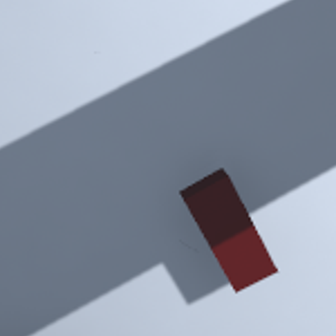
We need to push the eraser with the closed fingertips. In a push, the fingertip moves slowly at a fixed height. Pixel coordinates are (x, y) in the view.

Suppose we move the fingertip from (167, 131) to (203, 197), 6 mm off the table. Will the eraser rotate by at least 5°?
No.
